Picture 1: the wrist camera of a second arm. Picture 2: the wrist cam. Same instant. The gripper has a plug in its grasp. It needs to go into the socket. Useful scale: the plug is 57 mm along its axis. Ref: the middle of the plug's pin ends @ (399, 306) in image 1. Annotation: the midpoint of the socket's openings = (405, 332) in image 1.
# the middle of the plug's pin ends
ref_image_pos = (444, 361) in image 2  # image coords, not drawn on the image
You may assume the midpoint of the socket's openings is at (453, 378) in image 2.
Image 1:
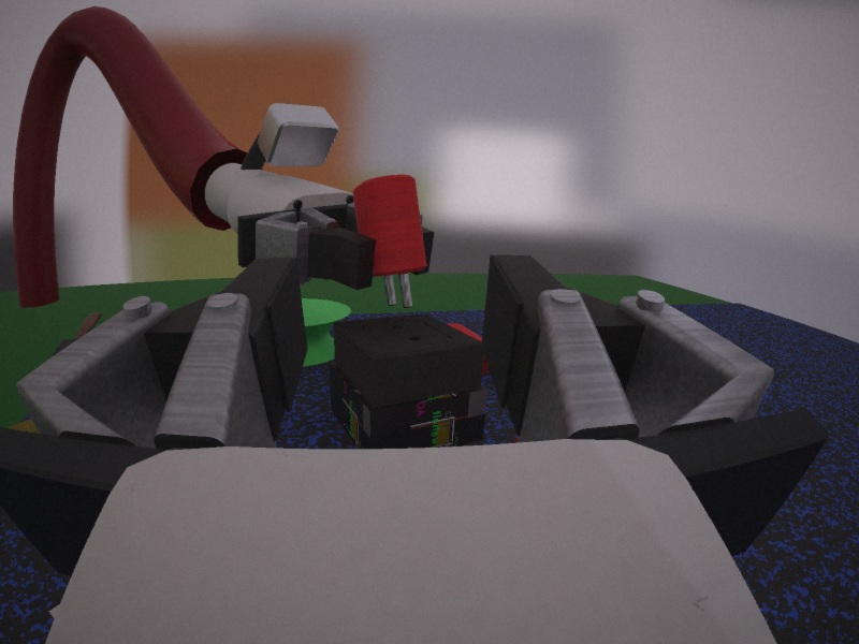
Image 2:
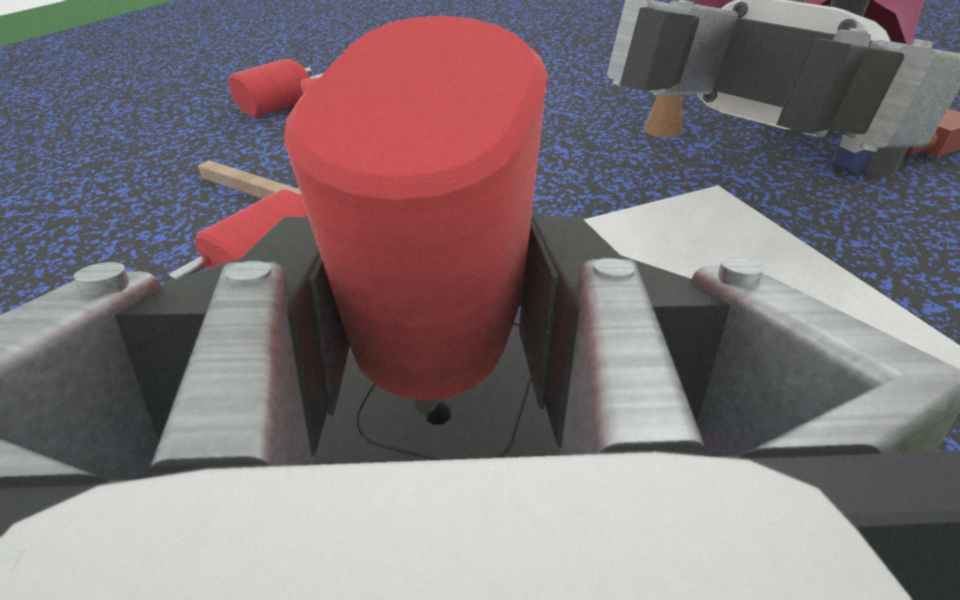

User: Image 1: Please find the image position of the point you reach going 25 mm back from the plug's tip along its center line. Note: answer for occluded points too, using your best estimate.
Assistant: (392, 251)

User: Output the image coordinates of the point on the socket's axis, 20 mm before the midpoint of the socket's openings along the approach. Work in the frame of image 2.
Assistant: (446, 307)

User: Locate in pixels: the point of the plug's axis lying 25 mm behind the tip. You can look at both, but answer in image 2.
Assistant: (437, 275)

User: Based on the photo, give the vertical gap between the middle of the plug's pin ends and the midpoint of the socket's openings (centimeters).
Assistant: 1.10 cm

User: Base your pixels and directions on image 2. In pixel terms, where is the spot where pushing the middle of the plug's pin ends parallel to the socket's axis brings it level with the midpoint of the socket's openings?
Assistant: (448, 398)

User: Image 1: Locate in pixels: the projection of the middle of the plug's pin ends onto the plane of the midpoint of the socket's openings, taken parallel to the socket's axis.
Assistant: (399, 329)

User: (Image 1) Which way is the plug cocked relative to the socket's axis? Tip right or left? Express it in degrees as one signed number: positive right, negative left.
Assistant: 9

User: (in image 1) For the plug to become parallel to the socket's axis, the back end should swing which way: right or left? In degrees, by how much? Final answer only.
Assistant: Right, 9°

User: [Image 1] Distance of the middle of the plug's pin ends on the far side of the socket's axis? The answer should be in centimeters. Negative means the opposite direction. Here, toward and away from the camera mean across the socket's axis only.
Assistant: 0.46

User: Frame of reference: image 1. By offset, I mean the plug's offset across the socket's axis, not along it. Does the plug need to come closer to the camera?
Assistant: Yes.

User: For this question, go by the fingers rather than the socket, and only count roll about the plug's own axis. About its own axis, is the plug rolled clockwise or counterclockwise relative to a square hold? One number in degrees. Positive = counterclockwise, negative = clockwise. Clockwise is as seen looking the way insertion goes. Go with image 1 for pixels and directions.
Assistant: -22

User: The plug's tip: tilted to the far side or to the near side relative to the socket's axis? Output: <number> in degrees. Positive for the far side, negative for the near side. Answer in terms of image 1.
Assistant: -7

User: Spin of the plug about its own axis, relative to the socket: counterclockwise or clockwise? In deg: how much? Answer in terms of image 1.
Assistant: Clockwise, 1°
